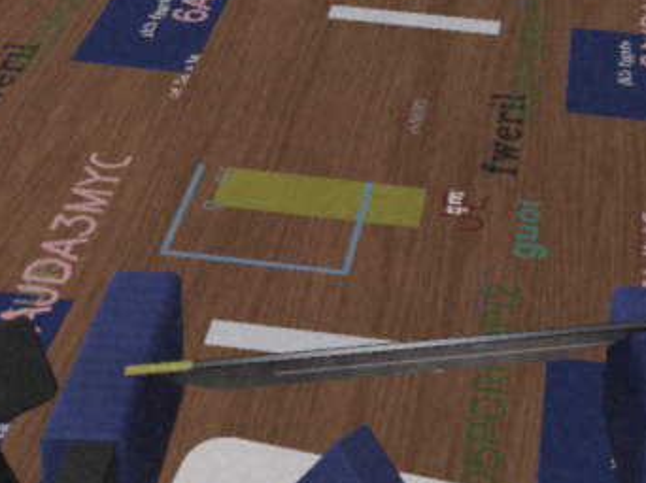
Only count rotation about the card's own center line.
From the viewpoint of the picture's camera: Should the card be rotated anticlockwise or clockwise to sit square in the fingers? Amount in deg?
7° clockwise

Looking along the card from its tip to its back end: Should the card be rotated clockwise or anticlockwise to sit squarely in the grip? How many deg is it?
7° anticlockwise
